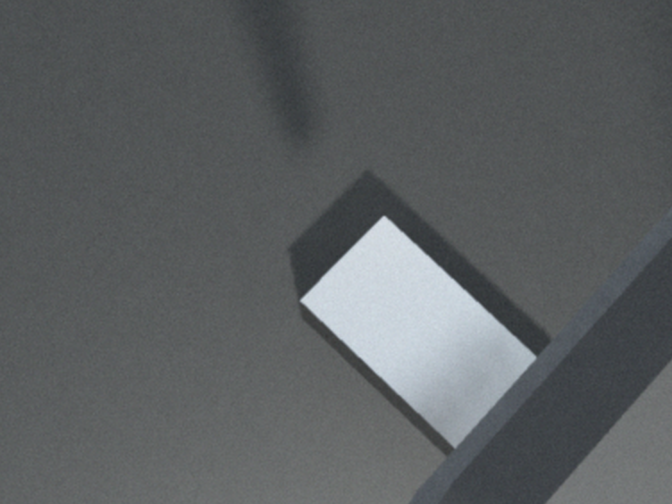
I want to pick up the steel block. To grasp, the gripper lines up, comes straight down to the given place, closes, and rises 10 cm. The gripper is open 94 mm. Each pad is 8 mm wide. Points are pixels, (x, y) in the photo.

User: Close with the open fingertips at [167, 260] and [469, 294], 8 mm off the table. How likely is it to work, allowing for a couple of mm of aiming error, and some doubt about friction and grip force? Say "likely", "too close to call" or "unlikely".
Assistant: unlikely
